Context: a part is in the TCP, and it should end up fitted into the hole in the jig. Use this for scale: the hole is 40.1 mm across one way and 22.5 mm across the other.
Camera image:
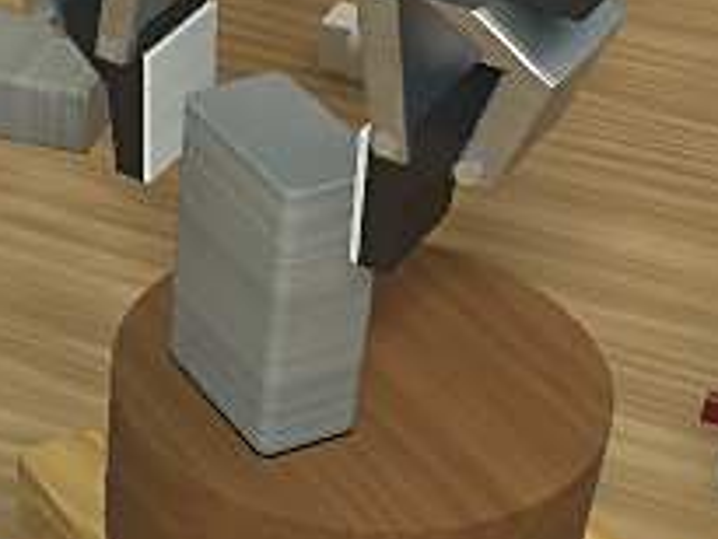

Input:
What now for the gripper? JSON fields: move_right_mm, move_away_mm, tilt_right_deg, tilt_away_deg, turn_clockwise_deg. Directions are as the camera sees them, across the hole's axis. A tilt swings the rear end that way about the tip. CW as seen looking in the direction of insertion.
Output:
{"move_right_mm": 0.0, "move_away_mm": -0.1, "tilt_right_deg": 0, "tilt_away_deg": 0, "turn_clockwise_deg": 0}

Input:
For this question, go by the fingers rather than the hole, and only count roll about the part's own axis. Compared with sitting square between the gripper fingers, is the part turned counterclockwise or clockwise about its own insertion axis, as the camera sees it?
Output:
Clockwise

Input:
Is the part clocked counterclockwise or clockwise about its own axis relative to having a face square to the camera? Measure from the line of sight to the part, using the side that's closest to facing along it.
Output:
counterclockwise
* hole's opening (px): [258, 389]
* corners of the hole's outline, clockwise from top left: [161, 349], [256, 322], [361, 431], [260, 461]
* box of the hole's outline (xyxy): [161, 322, 361, 461]
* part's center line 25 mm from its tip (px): [269, 285]
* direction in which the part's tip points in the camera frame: [0.03, 0.76, 0.65]

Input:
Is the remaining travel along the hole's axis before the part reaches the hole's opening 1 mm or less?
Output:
yes
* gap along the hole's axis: 0.3 mm
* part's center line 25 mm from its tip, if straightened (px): [270, 284]
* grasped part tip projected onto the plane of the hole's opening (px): [259, 388]
